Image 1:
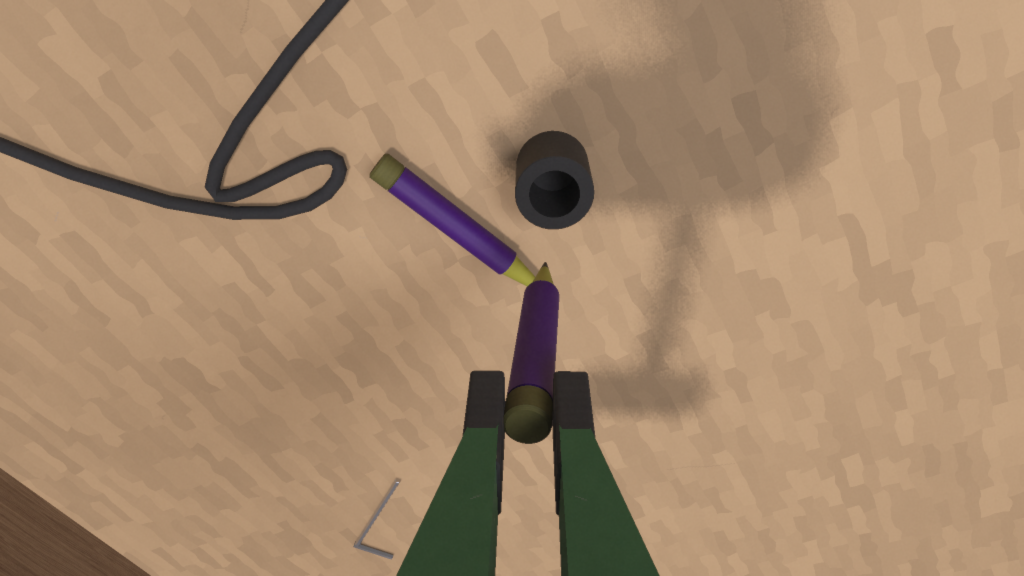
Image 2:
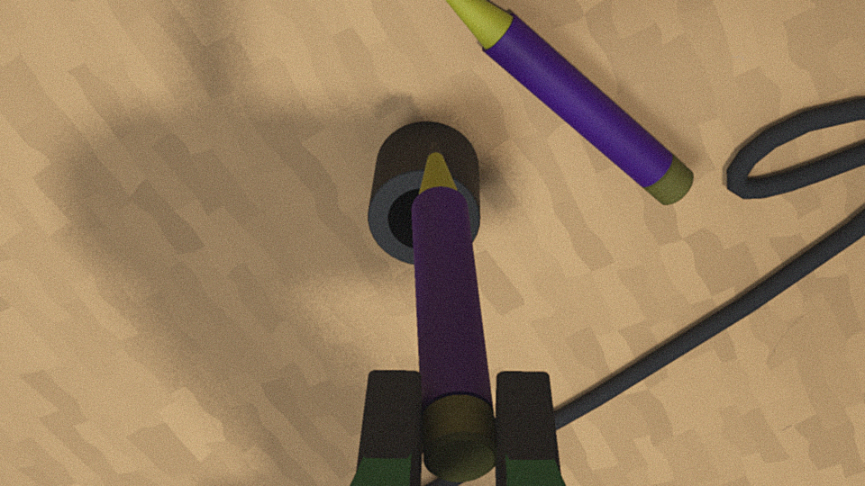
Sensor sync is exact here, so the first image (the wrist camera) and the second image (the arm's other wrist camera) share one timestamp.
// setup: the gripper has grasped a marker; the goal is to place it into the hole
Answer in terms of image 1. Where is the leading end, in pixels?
x=545, y=263
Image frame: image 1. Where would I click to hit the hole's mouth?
x=554, y=194
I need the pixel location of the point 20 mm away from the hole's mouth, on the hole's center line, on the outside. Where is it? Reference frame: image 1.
x=556, y=216
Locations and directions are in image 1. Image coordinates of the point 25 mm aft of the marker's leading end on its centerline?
x=542, y=290
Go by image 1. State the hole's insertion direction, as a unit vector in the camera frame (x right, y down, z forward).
[0.03, -0.54, 0.84]
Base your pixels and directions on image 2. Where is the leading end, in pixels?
x=434, y=144
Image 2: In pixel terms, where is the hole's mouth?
x=423, y=219
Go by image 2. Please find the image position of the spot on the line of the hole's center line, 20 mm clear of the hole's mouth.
x=421, y=258
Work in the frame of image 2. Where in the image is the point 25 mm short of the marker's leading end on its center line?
x=438, y=198
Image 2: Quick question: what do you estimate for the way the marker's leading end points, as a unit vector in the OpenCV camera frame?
[-0.04, -0.61, 0.79]
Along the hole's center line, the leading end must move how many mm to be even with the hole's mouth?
7.7 mm
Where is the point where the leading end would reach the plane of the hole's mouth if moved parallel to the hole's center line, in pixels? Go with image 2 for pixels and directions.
x=434, y=131
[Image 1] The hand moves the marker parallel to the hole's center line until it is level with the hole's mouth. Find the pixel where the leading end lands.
x=545, y=254
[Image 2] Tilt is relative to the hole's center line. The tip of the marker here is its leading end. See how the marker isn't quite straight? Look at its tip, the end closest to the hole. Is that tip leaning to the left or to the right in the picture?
Left
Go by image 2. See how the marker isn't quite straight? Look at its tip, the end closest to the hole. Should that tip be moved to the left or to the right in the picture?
Right
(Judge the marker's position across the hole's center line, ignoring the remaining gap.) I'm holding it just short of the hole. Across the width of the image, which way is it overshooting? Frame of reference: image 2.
To the right.
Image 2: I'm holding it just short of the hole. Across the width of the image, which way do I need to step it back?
To the left.
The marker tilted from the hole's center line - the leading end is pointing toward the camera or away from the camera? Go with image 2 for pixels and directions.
toward
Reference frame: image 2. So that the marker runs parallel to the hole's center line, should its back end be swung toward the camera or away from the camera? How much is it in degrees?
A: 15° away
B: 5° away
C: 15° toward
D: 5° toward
D
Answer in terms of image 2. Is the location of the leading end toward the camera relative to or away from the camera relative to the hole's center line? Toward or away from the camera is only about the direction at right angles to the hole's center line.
toward
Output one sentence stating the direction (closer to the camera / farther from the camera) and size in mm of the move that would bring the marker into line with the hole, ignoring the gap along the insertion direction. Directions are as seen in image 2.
Move it 28.4 mm farther from the camera.
